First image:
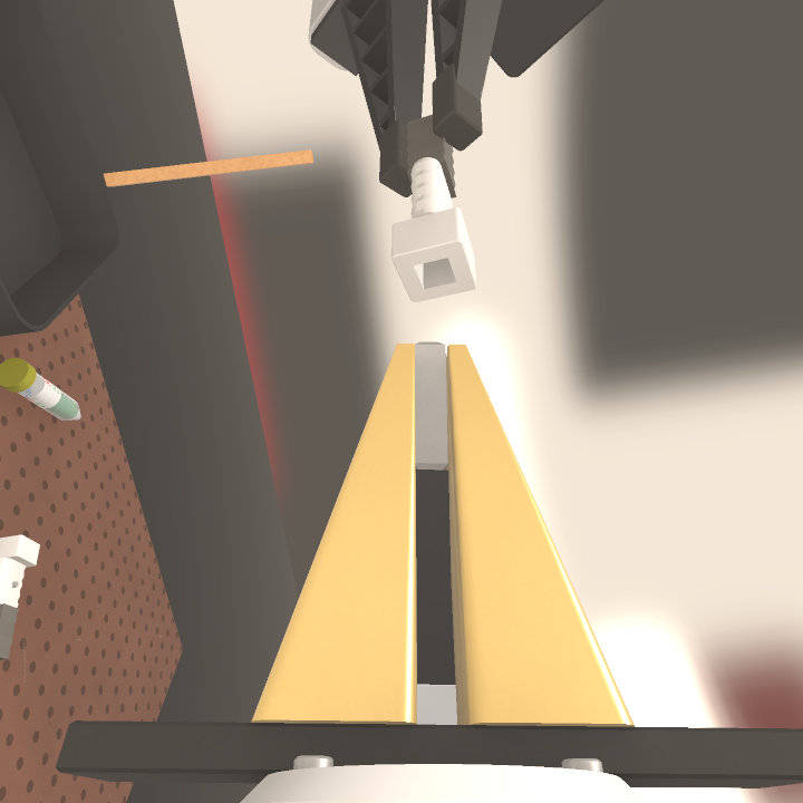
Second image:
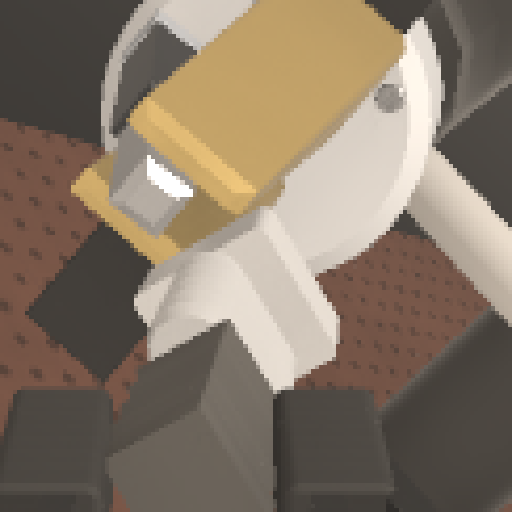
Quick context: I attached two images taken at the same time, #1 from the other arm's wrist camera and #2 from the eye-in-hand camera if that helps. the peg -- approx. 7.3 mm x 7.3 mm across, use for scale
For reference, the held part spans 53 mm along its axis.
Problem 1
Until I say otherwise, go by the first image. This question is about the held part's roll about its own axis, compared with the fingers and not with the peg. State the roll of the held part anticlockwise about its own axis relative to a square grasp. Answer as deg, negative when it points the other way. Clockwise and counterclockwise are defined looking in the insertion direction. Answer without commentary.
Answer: 32

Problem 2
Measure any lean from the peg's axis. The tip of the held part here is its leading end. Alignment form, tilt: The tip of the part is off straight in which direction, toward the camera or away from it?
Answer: The tip is off straight by 9° toward the camera.

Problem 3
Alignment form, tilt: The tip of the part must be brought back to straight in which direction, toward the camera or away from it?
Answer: The tip must be brought back 9° away from the camera.

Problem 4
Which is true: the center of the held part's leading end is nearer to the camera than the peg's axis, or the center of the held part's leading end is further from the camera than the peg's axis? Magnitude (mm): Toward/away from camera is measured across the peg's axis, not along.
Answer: Nearer, 12.7 mm

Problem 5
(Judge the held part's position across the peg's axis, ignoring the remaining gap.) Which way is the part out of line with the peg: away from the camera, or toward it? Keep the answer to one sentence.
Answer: It is out of line toward the camera.

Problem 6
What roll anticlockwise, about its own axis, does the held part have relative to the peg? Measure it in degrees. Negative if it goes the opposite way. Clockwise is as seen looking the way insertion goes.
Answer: -19

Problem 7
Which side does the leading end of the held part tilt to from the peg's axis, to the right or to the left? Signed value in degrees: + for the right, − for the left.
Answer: 1

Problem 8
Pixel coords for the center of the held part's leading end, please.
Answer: (435, 274)

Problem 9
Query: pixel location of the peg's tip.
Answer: (428, 346)

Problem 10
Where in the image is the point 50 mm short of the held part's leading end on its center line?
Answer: (430, 139)

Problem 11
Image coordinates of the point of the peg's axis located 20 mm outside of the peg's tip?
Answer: (428, 276)

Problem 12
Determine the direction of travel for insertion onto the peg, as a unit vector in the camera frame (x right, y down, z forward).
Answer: [-0.01, 0.92, -0.40]

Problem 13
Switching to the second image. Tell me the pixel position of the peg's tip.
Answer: (151, 201)

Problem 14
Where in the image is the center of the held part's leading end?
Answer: (243, 297)

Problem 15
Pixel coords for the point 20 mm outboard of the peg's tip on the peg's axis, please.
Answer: (146, 262)

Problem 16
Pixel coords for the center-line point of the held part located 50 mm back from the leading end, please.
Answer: (187, 475)

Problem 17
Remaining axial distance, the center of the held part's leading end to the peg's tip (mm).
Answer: 11.5 mm

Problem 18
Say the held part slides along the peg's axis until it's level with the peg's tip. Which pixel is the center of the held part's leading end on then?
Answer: (240, 261)

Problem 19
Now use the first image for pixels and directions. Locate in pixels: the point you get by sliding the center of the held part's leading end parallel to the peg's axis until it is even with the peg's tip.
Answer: (435, 317)

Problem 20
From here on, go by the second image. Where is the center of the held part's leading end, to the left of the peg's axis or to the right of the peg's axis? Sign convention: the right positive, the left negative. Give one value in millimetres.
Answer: 10.4

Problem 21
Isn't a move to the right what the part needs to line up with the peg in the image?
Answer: No
